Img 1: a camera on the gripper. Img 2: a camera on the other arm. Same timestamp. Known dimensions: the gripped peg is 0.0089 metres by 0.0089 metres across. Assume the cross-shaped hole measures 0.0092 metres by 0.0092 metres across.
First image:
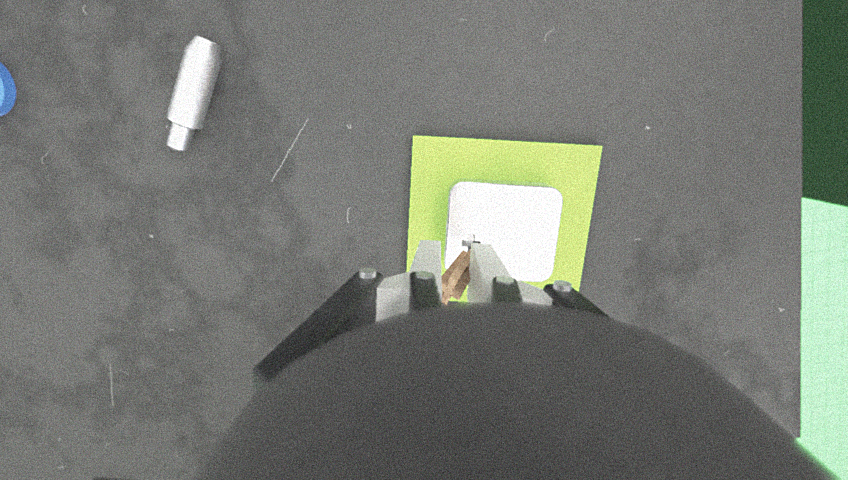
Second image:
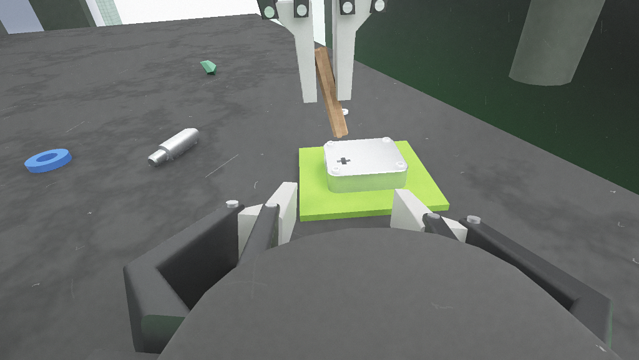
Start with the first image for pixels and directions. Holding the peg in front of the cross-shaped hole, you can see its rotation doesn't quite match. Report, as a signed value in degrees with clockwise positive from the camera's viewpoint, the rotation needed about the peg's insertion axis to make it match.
-19 degrees
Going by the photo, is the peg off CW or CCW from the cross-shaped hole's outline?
It's off 19° CW.
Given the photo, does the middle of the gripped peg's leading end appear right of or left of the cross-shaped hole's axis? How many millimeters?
left, 1.6 mm
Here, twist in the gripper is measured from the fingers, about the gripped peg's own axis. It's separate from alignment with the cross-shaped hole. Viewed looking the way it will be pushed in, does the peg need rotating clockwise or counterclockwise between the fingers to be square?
counterclockwise
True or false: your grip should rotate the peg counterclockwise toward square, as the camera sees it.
True
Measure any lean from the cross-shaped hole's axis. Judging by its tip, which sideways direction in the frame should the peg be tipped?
Left
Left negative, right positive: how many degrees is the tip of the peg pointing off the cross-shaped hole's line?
11°
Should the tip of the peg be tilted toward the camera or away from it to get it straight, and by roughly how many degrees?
Toward the camera, 9°
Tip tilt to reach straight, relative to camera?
9° toward the camera.
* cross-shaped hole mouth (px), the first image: [471, 244]
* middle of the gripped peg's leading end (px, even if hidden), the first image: [471, 256]
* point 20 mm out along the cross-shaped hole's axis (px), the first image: [474, 257]
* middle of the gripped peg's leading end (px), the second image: [341, 135]
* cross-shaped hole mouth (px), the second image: [343, 160]
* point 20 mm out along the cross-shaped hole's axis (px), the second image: [343, 133]
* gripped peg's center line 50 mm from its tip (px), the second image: [319, 53]
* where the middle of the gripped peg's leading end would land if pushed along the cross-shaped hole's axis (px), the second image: [341, 160]
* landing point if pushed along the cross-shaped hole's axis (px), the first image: [467, 244]
